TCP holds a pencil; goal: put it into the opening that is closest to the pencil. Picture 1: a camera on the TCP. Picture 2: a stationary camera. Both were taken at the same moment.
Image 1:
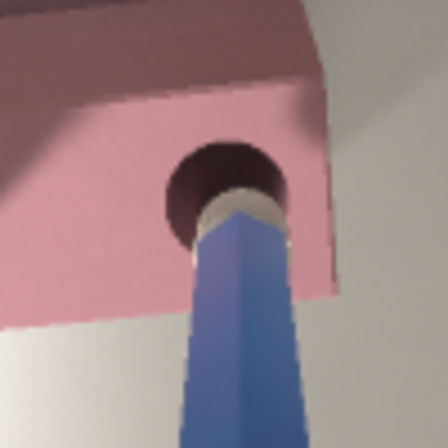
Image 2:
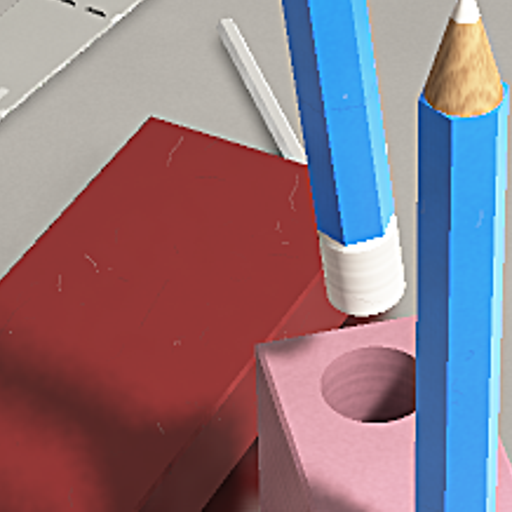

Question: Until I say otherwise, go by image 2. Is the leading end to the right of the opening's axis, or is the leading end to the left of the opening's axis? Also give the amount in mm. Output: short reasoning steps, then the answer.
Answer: Leading end at [366, 293], opening at [375, 384]
Gap along the axis ≈ 15.2 mm
Pushed straight in, it lands at [367, 378]
Its miss has a component of 8.7 px to the left
Scale that way ≈ 7.37 px/mm
Offset = 8.7 / 7.37 = 1.2 mm
=> left, 1.2 mm
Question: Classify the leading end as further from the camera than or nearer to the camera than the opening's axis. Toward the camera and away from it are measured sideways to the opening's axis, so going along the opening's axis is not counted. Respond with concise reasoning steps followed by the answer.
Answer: Image 2: leading end at [366, 293], opening at [375, 384]
Image 1: leading end at [242, 233], opening at [227, 203]
Let g be the gap along the axis, d the offset away from image 2's camera, and s the offset to the right in image 2
s ≈ -1.2 mm
In image 2 it looks 12.0 mm out along the axis: 0.73 g + 0.68 d = 12.0
In image 1 it looks 1.5 mm across the axis (right is positive): 0.97 d - 0.24 s = 1.5
Solving: g = 15.3 mm, d = 1.2 mm
=> further
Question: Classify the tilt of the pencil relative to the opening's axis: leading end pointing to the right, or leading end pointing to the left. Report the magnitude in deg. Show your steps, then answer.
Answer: Leading end at [366, 293]
30 mm back along its center line: [341, 122]
If it were straight, that would be at [366, 114]
The difference has a component of 24.3 px to the left
At about 7.88 px/mm, that's 24.3 / 7.88 = 3.1 mm
Its rear end leans asin(3.1 / 30) = 6° that way, so its leading end points to the right
=> right, 6 degrees
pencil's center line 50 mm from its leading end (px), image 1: [244, 349]
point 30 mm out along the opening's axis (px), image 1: [233, 286]
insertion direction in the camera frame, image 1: [0.00, -0.50, 0.86]
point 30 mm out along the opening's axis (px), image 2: [375, 213]
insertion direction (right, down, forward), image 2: [-0.02, 0.82, 0.57]
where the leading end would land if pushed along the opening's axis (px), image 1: [238, 194]
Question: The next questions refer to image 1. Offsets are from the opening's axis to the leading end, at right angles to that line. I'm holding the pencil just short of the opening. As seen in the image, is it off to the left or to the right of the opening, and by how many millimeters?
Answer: To the right, 1.5 mm
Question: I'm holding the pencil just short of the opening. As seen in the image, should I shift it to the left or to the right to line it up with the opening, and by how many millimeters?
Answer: To the left, 1.5 mm
